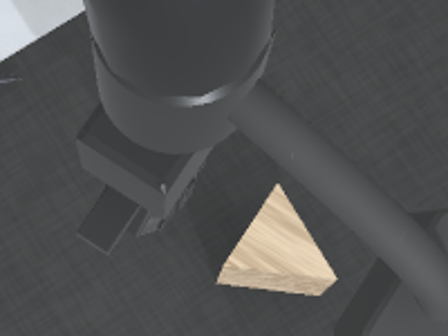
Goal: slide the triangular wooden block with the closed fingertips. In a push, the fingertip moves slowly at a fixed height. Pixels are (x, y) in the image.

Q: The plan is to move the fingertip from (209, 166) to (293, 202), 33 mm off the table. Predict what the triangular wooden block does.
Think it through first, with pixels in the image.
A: In the image, it goes mostly right.
The center of mass is at (272, 252). Projected to the push's height, it's at (276, 247).
The push's line passes above the center of mass.
Pushing right, above the center of mass, turns it clockwise.
Answer: It slides, and turns clockwise by about 40° (seen from above).
